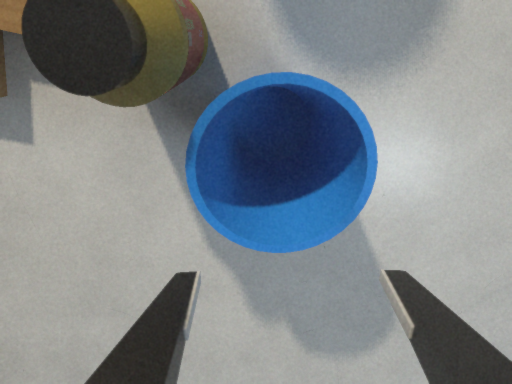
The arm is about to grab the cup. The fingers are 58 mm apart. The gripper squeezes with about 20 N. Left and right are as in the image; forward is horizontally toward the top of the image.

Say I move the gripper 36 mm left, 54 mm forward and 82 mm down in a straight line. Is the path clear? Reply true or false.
false
